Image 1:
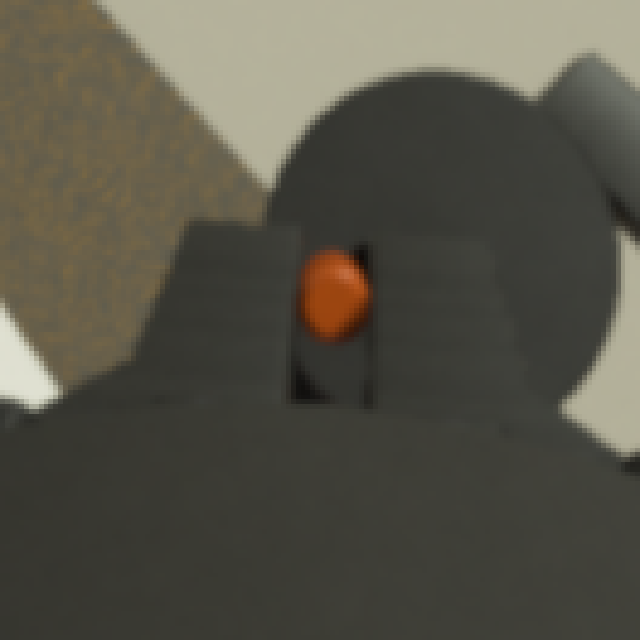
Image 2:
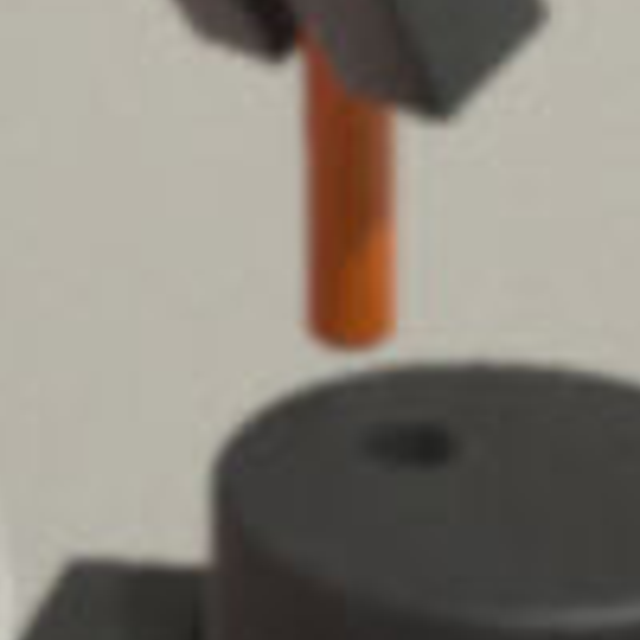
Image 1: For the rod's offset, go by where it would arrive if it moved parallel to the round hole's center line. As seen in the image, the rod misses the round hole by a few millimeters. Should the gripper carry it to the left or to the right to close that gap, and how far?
To the right, 5 mm
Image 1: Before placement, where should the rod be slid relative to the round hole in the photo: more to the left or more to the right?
It should be slid more to the right.
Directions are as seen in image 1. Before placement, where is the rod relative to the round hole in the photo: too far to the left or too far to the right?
It's too far to the left.
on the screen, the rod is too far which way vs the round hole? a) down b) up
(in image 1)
a
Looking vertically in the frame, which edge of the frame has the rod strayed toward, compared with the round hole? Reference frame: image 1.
The bottom edge
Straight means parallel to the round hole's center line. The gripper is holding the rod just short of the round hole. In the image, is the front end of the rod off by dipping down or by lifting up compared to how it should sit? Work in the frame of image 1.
up
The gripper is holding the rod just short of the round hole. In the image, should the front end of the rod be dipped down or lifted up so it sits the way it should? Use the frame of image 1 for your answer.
down
